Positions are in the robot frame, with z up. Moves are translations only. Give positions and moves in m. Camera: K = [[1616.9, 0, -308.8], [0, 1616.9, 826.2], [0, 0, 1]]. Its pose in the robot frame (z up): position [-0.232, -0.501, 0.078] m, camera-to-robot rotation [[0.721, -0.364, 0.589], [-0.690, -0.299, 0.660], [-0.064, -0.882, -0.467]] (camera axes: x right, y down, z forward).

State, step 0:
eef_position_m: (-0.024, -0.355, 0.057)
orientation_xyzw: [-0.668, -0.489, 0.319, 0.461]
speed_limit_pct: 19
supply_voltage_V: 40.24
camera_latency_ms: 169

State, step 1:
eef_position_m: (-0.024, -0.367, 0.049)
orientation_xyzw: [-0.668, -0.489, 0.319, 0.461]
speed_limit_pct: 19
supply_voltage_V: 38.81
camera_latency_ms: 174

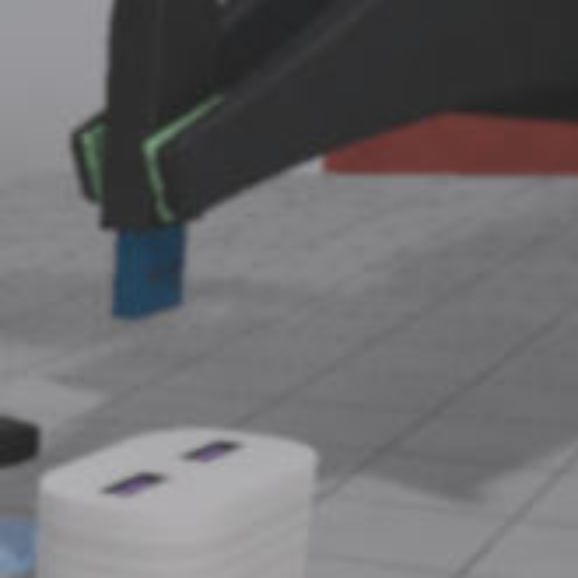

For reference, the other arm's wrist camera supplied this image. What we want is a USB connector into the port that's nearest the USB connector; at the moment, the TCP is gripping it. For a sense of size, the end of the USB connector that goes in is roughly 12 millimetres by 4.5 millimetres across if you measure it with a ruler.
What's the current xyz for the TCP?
(-0.024, -0.367, 0.049)
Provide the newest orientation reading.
[-0.668, -0.489, 0.319, 0.461]
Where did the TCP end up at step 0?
(-0.024, -0.355, 0.057)
